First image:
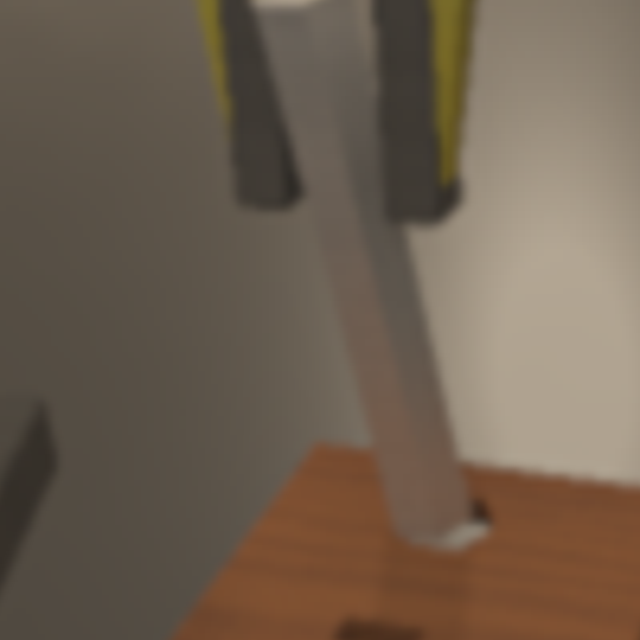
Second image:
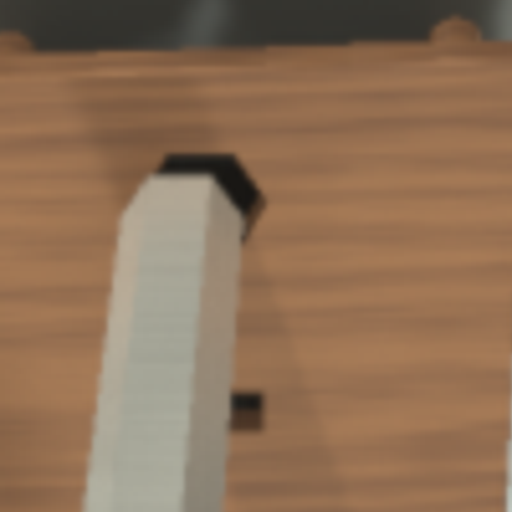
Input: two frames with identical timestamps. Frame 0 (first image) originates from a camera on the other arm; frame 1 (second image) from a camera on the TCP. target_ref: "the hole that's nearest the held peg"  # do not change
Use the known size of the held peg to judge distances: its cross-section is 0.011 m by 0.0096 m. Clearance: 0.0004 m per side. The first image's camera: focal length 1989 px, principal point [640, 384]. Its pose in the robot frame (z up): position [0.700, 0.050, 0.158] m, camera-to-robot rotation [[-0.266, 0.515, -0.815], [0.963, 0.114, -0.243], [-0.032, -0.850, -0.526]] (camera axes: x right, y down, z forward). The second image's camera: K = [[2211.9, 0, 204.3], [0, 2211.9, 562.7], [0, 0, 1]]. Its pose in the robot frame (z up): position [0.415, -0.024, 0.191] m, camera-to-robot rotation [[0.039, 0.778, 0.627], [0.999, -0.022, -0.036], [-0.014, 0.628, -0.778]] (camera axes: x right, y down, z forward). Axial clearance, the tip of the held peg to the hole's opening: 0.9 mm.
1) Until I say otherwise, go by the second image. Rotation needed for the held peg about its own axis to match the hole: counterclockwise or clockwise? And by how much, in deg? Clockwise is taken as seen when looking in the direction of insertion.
0 degrees
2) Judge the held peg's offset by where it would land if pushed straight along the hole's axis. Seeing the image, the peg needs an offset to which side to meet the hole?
The right
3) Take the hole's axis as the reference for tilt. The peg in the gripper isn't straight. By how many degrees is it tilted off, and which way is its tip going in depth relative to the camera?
9°, tip toward the camera
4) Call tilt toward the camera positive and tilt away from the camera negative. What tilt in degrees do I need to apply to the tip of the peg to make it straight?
-9°
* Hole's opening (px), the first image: [447, 521]
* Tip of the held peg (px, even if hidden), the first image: [431, 515]
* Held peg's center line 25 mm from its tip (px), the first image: [392, 357]
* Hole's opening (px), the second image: [202, 204]
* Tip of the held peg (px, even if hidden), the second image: [182, 215]
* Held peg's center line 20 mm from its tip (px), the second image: [167, 364]
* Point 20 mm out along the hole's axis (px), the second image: [198, 324]
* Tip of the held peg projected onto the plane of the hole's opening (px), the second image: [182, 210]
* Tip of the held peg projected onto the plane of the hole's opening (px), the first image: [432, 521]
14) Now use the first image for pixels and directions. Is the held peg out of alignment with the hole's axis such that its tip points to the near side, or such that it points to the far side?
Far side
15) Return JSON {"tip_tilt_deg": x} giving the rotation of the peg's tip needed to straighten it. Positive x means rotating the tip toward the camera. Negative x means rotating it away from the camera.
{"tip_tilt_deg": 7}
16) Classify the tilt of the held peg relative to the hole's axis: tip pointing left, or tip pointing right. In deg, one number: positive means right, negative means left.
6
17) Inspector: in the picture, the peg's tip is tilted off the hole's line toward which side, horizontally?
Right
